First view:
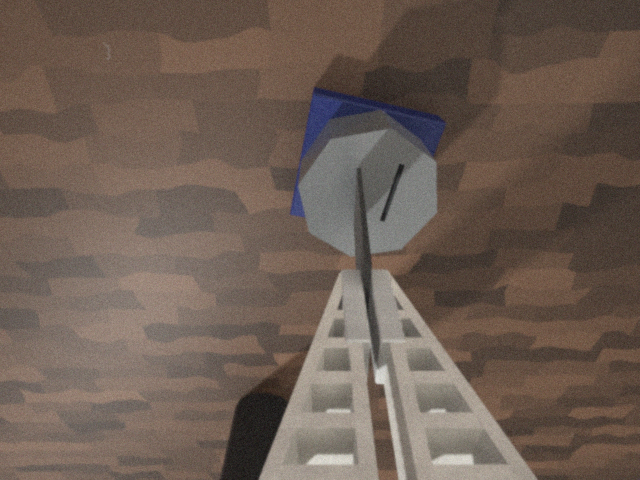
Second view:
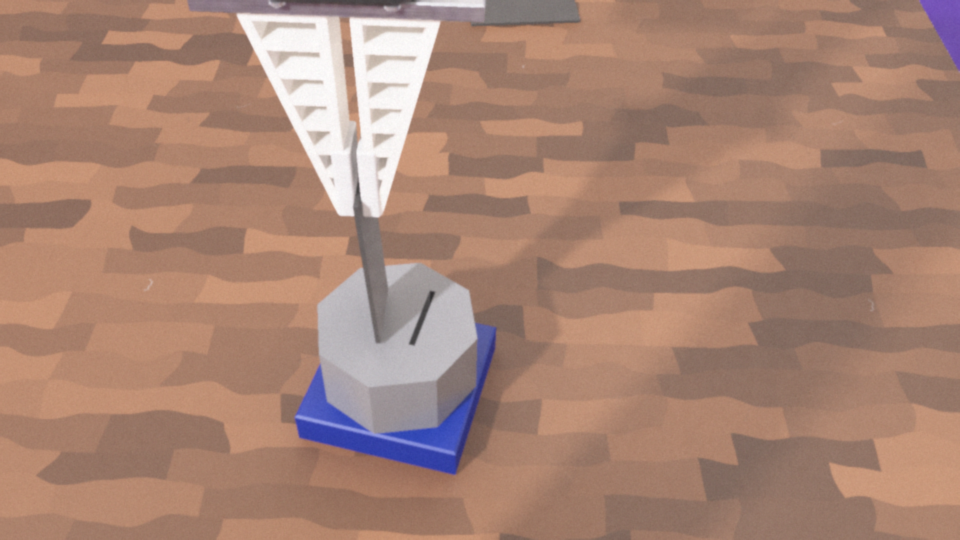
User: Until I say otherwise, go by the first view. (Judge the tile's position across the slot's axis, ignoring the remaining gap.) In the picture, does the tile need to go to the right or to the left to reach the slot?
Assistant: It needs to go to the right.
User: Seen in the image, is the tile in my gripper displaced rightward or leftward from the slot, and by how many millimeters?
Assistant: Leftward, 16.7 mm
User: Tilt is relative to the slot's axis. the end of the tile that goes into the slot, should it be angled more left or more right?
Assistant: left
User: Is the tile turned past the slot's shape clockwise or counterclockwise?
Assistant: counterclockwise
